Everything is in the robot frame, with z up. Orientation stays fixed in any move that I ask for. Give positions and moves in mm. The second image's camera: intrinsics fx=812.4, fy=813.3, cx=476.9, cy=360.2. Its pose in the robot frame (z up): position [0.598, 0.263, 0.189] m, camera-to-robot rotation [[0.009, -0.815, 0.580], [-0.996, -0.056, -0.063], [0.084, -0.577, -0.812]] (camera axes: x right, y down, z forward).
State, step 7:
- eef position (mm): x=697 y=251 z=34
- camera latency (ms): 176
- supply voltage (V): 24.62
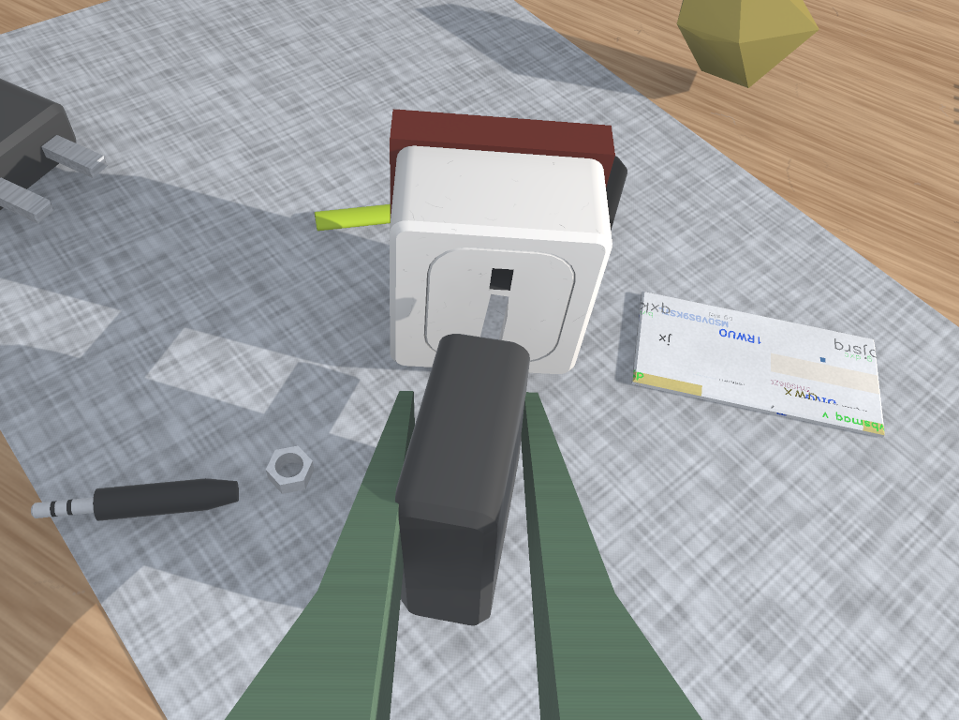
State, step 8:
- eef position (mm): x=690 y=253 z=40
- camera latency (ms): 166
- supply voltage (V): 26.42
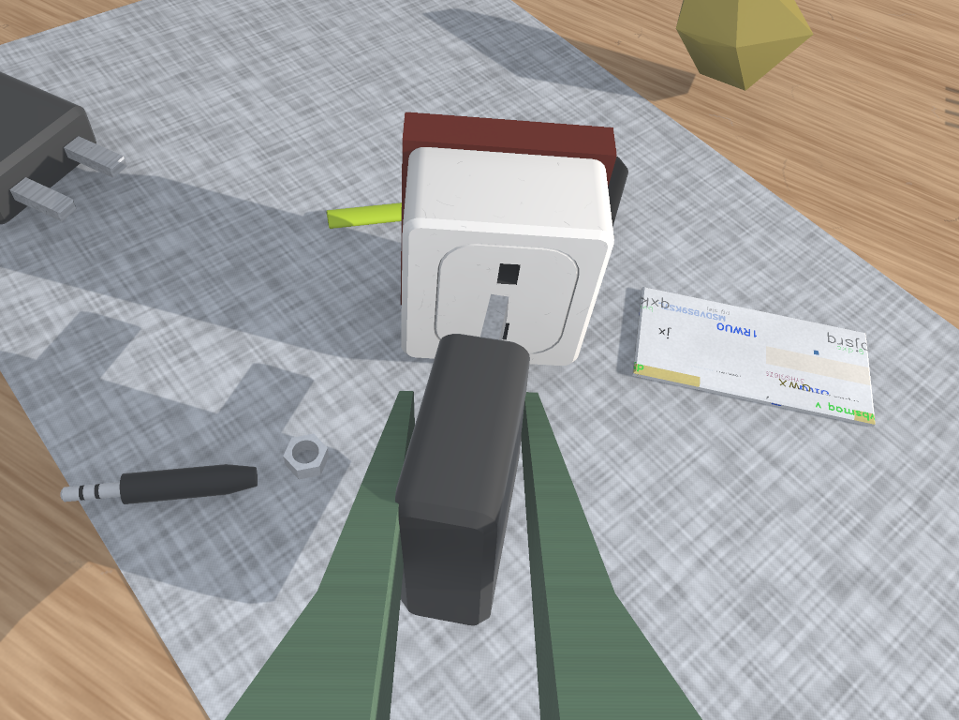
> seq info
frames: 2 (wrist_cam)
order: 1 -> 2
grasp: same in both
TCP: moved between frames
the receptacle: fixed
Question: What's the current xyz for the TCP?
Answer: x=690 y=253 z=40
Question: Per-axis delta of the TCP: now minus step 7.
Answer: x=-7 y=2 z=6
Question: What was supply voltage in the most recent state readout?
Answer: 26.42 V
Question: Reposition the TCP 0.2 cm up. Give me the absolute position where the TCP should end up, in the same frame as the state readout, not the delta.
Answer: x=690 y=253 z=42
